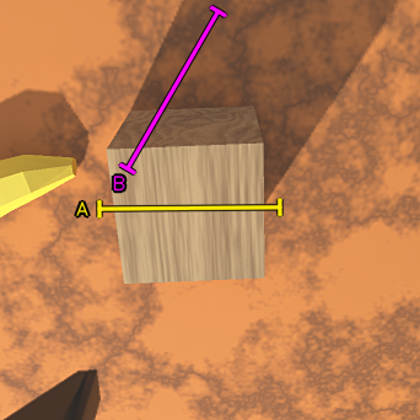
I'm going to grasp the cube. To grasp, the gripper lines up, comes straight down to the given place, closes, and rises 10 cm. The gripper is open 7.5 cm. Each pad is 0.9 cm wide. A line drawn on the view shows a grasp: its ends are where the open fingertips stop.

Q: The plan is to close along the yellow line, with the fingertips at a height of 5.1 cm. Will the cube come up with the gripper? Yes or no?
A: Yes
